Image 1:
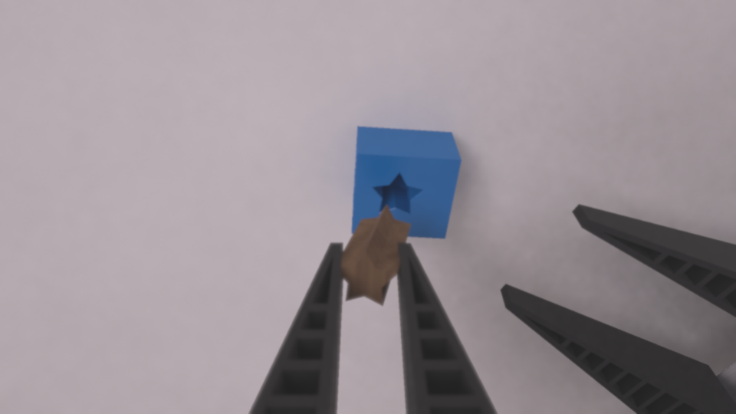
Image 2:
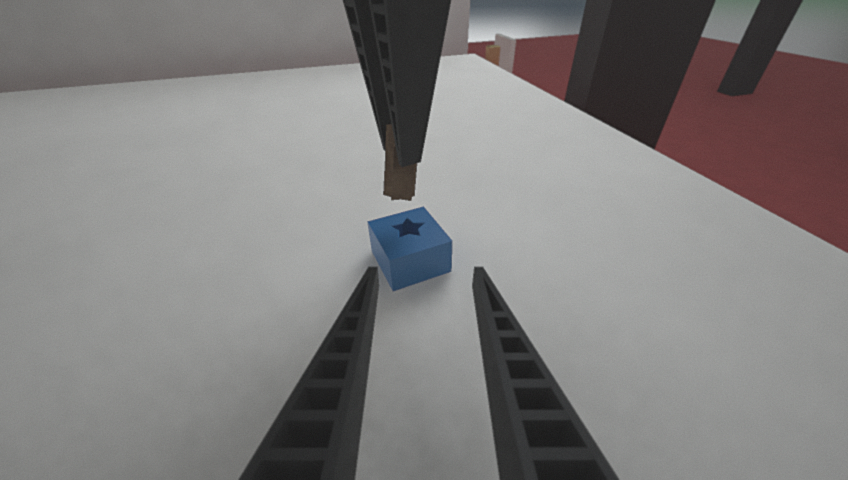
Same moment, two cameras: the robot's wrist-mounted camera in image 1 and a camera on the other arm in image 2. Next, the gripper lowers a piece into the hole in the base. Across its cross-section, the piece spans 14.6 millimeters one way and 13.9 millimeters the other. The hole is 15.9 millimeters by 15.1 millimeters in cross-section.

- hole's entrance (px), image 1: [396, 196]
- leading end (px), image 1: [385, 229]
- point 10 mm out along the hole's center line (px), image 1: [398, 214]
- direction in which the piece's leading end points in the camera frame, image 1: [0.19, -0.35, 0.92]
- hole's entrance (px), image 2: [408, 227]
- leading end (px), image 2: [399, 197]
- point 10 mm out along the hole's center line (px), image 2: [407, 209]
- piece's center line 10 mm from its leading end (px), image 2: [401, 175]
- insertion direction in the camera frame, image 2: [0.02, 0.78, 0.62]
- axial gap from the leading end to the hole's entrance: 15.2 mm
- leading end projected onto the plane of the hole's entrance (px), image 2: [401, 224]
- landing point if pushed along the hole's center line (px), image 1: [384, 199]
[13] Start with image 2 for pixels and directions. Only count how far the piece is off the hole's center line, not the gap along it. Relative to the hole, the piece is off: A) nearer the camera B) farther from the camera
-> B
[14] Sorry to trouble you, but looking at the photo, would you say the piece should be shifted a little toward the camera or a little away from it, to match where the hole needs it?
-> toward
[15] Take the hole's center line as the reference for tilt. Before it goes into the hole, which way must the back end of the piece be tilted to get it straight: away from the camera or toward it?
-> The back end must be tilted 16° toward the camera.
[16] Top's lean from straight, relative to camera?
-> 16° away from the camera.
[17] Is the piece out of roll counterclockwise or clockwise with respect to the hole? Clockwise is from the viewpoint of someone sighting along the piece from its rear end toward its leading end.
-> counterclockwise
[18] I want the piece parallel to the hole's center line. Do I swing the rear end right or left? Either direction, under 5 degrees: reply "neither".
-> left
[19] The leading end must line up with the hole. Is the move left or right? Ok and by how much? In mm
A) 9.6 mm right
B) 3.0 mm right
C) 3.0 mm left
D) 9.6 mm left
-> B
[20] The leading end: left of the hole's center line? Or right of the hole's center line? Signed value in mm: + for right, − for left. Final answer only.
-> -3.0
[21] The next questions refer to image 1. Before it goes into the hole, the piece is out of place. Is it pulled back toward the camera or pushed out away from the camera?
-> Pushed out
